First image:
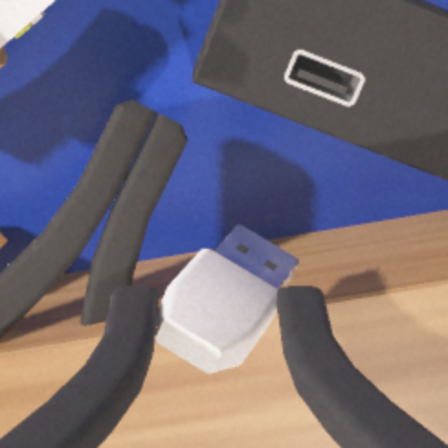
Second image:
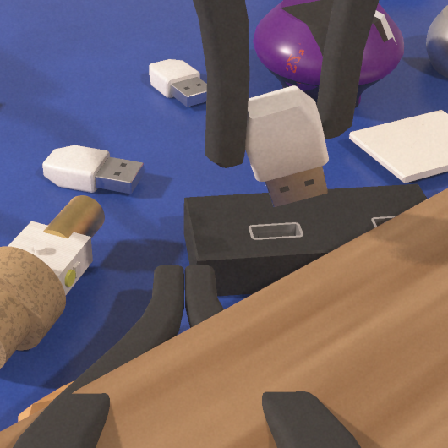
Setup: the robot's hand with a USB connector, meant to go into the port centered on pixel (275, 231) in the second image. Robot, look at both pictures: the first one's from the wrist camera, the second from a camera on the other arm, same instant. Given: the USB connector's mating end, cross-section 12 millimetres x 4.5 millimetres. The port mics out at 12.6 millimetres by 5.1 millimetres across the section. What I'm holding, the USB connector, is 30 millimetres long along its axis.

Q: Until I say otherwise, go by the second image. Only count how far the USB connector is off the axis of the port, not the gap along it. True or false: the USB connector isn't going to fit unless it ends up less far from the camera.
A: False

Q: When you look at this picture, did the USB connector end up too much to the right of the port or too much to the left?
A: right

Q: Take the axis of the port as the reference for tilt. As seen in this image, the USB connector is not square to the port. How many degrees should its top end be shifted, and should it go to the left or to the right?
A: 13 degrees, to the right

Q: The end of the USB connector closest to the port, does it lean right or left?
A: It leans right.

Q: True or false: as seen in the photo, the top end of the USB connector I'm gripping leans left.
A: True

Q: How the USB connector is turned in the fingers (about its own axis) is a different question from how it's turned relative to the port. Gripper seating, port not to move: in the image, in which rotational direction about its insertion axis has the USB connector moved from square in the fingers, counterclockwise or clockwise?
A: Clockwise

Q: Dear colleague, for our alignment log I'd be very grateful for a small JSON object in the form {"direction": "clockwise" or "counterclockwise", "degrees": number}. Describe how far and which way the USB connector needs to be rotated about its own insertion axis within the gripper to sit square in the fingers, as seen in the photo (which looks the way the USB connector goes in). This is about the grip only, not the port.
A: {"direction": "counterclockwise", "degrees": 21}

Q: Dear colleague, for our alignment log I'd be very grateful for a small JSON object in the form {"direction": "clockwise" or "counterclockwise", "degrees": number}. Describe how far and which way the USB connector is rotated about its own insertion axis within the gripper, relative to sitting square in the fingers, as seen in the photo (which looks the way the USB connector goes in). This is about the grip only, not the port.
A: {"direction": "clockwise", "degrees": 21}

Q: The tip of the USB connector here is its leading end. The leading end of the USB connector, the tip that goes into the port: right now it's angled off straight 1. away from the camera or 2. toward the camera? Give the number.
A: 1

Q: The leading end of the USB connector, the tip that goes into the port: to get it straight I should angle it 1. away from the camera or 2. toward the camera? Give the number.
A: 2
